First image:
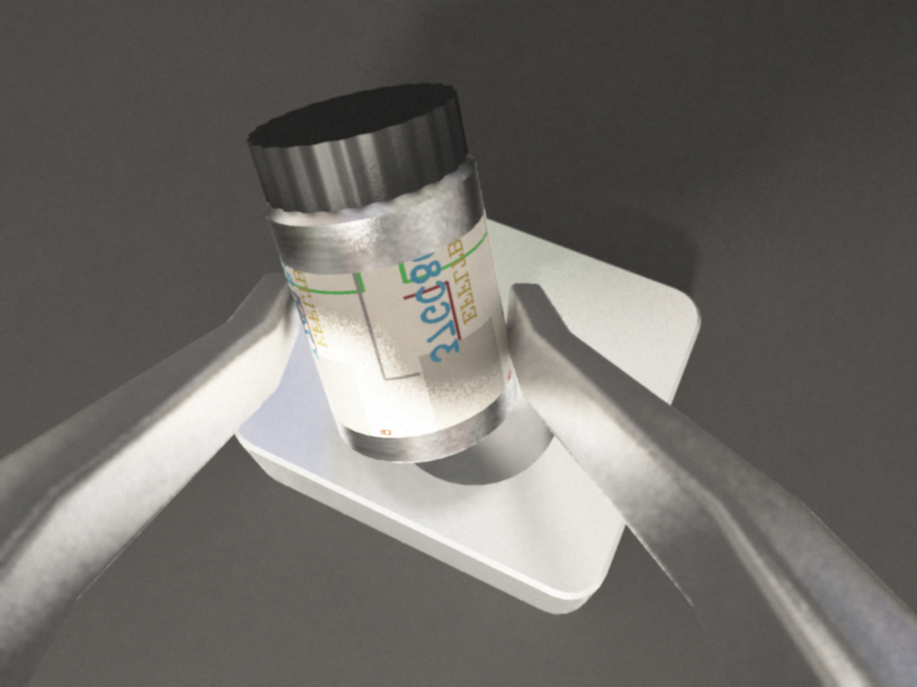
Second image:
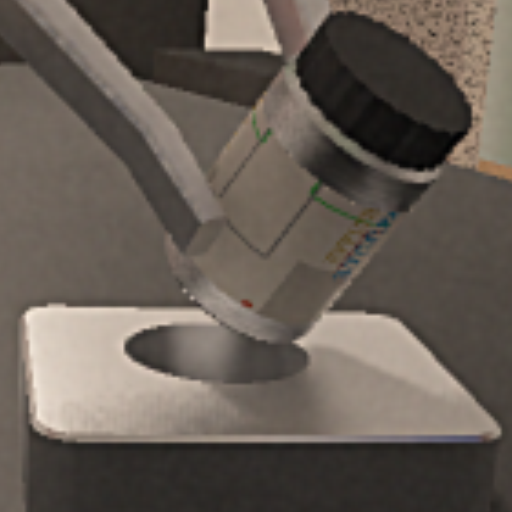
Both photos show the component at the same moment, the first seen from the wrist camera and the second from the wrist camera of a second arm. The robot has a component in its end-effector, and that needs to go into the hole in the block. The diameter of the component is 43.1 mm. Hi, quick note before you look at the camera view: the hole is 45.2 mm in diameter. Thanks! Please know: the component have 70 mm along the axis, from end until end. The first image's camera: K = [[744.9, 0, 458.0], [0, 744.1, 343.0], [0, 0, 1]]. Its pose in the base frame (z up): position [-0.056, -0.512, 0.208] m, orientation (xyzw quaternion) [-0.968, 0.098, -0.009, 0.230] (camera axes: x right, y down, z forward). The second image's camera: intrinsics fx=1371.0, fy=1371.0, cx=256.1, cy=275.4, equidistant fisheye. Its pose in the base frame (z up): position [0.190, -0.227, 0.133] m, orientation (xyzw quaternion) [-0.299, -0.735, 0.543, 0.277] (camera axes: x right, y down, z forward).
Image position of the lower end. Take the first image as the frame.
(429, 409)
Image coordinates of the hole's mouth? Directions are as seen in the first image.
(473, 400)
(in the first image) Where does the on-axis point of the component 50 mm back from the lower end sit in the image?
(377, 212)
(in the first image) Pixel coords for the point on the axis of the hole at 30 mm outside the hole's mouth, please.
(472, 349)
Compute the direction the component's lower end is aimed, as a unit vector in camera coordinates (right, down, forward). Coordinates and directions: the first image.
[0.19, 0.85, 0.49]
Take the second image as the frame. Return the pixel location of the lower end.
(237, 281)
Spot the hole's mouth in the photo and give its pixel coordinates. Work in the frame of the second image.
(216, 351)
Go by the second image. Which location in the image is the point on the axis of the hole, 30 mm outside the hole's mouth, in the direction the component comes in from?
(226, 230)
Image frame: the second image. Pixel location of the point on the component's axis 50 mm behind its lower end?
(349, 135)
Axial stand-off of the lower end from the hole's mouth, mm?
14.5 mm
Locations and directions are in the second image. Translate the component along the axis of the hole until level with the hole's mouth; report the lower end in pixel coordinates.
(232, 336)
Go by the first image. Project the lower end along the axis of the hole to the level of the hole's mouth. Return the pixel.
(432, 429)
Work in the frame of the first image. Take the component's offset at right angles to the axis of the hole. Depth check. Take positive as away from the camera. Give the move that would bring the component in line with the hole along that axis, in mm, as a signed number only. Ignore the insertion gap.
+7.0
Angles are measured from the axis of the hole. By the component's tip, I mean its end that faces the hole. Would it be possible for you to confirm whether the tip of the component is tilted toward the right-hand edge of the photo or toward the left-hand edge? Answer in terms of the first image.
It is tilted toward the right-hand edge.
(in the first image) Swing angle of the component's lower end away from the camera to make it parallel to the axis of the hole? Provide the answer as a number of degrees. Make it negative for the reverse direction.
+34
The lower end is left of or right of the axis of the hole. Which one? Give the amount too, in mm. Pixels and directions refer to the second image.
Right, 3.7 mm
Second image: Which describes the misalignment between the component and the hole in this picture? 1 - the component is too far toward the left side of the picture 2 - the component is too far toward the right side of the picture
2
